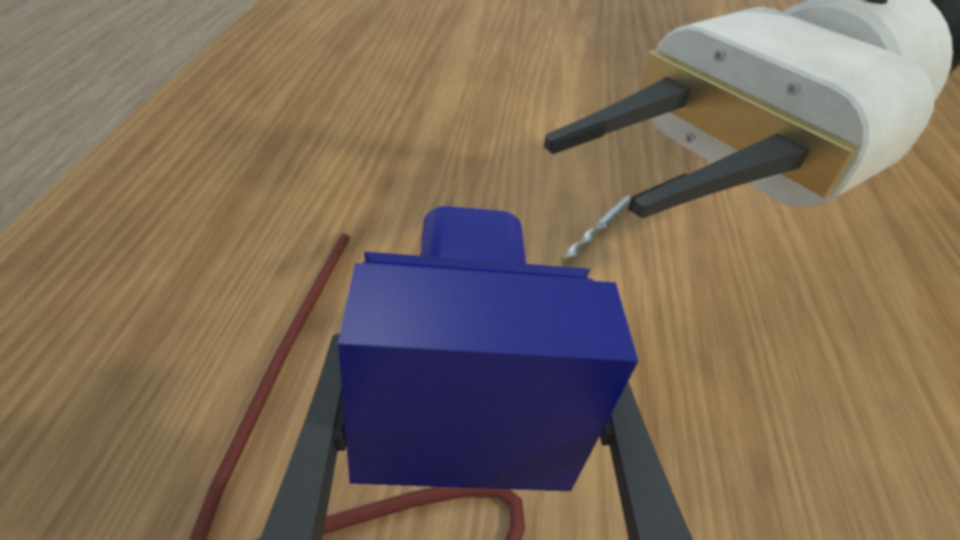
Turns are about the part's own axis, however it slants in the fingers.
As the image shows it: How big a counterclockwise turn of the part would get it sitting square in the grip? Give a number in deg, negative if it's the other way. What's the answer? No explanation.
7
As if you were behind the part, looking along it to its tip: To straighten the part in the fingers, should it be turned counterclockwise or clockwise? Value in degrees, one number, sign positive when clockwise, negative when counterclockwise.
-7
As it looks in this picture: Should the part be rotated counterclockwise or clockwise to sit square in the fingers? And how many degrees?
7 deg counterclockwise
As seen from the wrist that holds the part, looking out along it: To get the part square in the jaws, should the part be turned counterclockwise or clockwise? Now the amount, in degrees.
7 deg counterclockwise
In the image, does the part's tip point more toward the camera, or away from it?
Away
